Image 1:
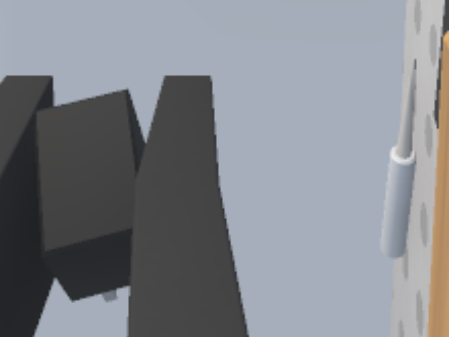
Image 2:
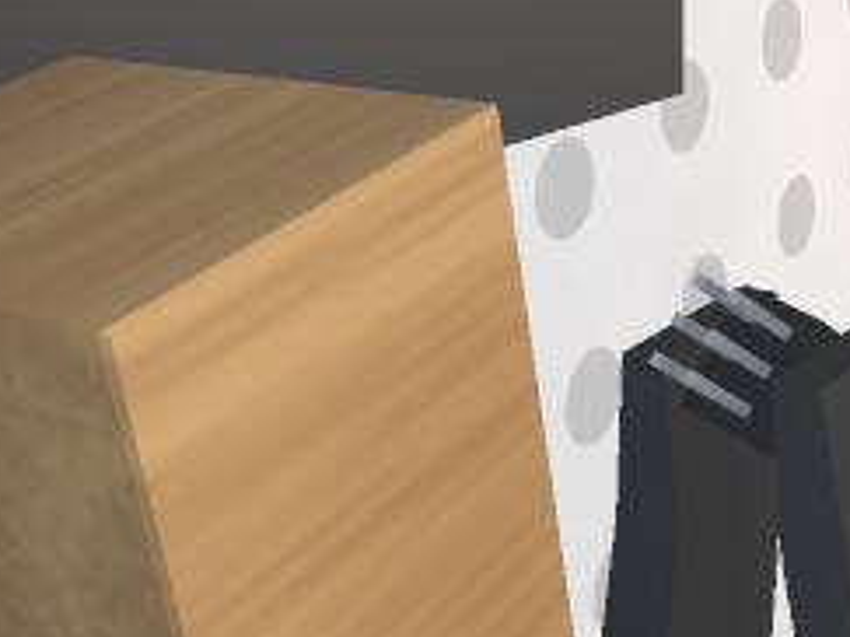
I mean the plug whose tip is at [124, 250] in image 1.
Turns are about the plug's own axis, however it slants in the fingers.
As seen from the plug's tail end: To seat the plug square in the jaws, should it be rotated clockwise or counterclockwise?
Clockwise
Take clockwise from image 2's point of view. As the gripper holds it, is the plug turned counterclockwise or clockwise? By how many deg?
Clockwise, 14 degrees
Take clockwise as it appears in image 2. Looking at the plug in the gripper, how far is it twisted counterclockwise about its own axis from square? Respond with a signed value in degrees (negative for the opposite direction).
-14
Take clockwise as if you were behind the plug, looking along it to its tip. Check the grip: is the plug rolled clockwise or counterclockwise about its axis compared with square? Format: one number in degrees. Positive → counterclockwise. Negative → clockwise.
14
